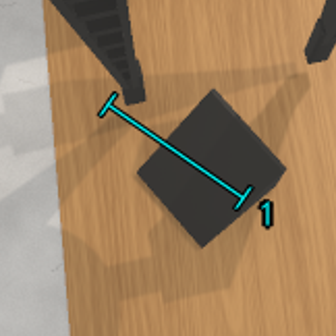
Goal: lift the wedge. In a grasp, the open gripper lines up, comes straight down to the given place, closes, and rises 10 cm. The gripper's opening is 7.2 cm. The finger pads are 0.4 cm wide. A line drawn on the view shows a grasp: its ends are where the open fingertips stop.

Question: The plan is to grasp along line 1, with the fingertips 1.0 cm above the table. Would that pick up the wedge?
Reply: No.
